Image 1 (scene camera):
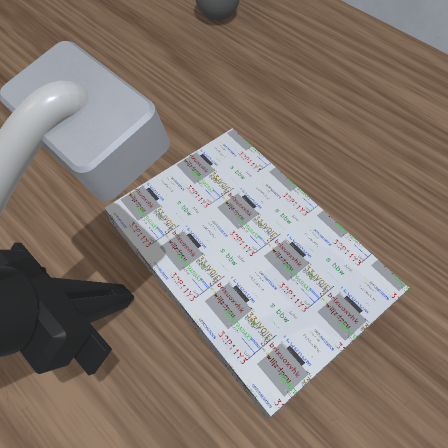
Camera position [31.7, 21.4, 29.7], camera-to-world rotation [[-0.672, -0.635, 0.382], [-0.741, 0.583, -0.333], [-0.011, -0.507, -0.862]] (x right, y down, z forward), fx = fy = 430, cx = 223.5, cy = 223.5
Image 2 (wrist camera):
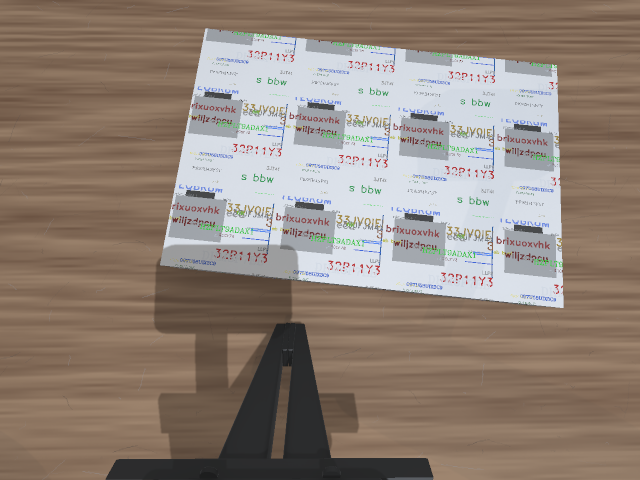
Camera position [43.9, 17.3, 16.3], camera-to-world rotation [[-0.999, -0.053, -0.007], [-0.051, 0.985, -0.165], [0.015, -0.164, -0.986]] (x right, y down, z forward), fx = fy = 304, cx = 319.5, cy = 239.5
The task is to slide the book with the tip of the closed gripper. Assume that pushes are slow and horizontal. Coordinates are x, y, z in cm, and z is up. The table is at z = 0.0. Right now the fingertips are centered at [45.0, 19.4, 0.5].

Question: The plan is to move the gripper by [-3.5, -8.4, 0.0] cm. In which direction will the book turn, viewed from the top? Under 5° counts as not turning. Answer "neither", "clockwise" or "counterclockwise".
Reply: neither
